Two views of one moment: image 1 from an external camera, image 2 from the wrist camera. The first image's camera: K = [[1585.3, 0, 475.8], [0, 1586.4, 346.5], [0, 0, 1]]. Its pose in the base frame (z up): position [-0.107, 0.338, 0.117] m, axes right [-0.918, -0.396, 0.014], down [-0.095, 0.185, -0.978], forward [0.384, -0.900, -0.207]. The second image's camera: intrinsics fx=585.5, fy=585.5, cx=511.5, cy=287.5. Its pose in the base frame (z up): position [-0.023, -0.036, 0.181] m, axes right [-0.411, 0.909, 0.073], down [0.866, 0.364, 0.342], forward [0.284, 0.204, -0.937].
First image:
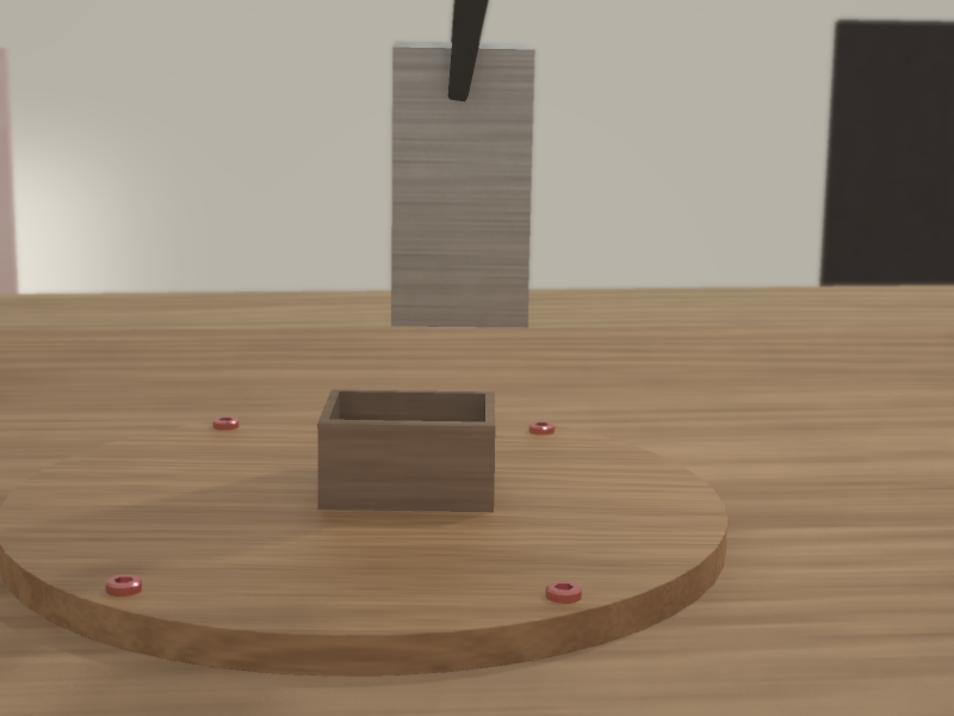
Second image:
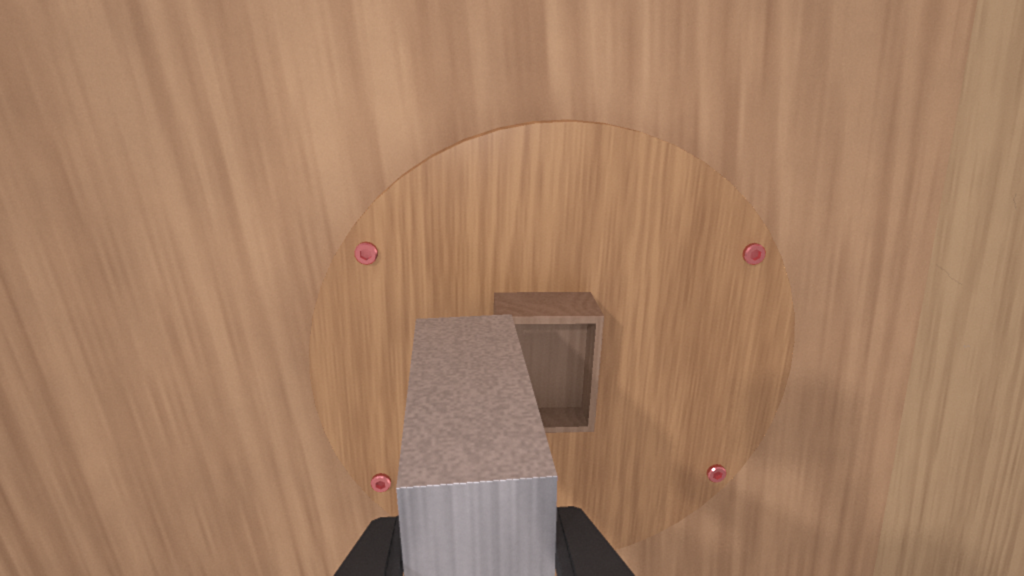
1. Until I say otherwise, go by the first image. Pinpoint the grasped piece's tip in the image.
(458, 315)
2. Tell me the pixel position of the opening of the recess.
(409, 406)
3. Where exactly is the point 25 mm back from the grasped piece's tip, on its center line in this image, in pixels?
(460, 213)
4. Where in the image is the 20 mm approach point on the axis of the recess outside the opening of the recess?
(410, 320)
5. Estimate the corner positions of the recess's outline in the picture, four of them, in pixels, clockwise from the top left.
(339, 391), (485, 393), (485, 421), (328, 419)
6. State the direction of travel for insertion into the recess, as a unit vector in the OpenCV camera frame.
[-0.01, 0.98, 0.21]
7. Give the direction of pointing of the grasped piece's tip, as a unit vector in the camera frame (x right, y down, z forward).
[-0.02, 0.97, 0.24]
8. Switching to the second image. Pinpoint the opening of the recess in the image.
(548, 377)
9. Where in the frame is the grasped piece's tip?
(466, 373)
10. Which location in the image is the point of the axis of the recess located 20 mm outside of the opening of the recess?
(557, 414)
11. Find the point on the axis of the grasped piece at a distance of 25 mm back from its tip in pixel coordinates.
(470, 426)
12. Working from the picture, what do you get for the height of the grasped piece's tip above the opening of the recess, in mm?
16.6
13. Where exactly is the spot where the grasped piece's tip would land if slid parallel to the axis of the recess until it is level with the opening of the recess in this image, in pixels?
(466, 345)
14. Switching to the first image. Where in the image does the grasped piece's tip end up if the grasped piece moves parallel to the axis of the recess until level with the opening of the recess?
(458, 382)
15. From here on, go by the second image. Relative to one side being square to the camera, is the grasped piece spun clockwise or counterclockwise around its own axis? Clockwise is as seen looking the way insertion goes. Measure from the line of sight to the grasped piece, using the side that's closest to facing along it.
Clockwise
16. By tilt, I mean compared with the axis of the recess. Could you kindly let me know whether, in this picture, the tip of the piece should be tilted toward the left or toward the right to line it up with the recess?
The tip should be tilted toward the right.
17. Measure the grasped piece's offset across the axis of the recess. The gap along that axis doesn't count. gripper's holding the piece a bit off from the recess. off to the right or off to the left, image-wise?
to the left
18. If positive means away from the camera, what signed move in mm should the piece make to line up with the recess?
+14.2 mm
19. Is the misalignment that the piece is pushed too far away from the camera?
No
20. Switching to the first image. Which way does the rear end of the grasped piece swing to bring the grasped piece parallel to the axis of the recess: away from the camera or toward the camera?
Away
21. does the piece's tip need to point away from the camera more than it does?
no
